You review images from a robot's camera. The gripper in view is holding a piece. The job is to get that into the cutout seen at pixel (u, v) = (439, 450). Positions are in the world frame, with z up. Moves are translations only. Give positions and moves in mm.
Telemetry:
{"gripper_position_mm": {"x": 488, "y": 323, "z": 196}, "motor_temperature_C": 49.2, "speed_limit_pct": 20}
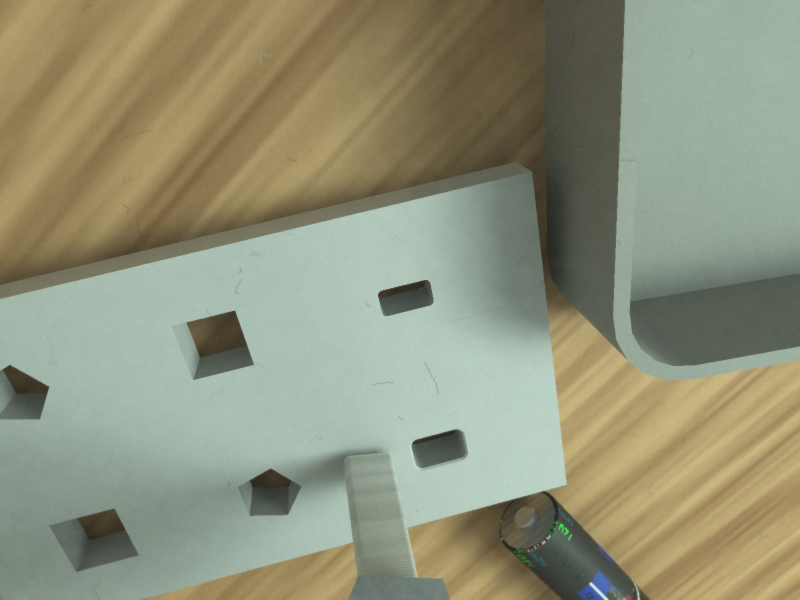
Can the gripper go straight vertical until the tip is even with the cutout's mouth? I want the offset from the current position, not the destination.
{"x": 0, "y": 0, "z": -1}
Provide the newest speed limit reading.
20%
